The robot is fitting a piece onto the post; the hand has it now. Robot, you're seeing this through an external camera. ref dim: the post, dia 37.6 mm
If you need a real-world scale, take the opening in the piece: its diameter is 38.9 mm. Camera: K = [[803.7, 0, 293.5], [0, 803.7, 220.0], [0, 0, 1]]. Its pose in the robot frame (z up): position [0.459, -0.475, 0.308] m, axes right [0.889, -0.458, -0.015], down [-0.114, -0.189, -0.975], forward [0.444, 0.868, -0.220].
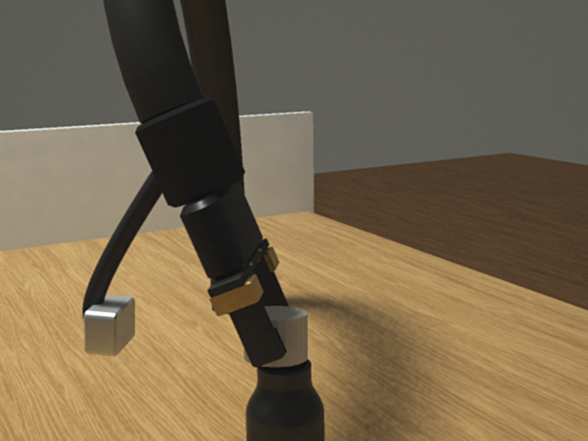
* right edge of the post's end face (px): (310, 362)
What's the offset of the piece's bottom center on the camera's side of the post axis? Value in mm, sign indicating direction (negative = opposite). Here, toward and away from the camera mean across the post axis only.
0
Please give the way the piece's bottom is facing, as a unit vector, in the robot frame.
[-0.06, -0.09, -0.99]
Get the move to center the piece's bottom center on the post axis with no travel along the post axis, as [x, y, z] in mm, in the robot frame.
[4.8, -2.8, 0.0]
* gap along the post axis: 4 mm
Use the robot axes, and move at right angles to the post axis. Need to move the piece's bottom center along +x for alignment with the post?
yes
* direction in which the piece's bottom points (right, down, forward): [0.00, 0.99, 0.11]
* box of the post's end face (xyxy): [258, 353, 310, 374]
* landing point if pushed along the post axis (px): (276, 363)
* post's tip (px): (284, 363)
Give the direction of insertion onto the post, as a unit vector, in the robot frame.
[0.00, 0.00, -1.00]
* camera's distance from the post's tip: 56.1 cm
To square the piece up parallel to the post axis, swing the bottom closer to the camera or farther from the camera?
farther
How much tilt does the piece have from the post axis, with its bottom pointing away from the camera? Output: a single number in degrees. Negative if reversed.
-6
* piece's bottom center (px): (275, 357)
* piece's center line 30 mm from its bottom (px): (275, 314)
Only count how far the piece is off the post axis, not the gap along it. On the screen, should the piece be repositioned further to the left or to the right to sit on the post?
It should be repositioned further to the right.
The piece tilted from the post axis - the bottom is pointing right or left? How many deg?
left, 1°
